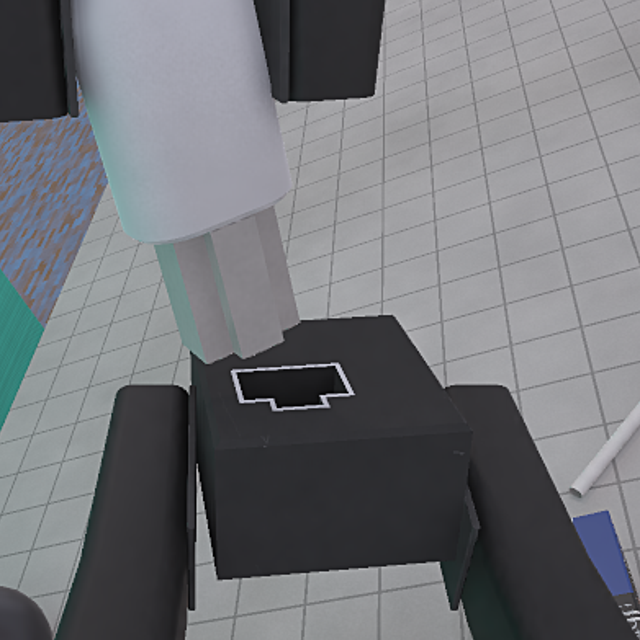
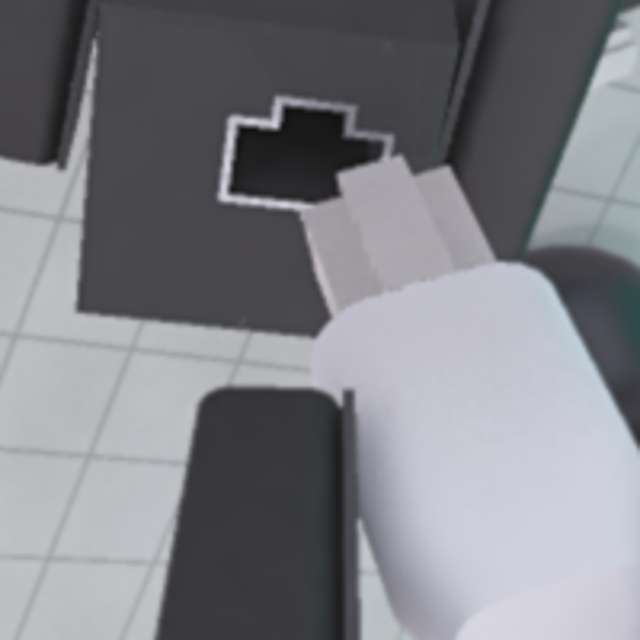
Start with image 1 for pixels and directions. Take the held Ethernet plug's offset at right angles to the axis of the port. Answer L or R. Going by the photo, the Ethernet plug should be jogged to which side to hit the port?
R
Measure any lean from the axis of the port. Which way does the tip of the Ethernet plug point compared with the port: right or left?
Right
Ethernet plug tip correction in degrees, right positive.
-13
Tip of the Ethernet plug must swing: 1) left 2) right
1
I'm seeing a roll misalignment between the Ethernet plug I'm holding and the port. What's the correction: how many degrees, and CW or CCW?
19° CW
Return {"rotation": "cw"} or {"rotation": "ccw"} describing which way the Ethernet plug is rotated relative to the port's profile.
{"rotation": "ccw"}
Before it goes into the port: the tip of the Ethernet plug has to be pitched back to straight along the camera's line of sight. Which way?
Toward the lens
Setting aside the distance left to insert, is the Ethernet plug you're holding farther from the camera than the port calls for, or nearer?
Nearer
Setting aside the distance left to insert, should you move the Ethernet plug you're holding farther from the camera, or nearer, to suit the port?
Farther
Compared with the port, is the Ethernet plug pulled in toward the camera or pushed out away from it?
Pulled in
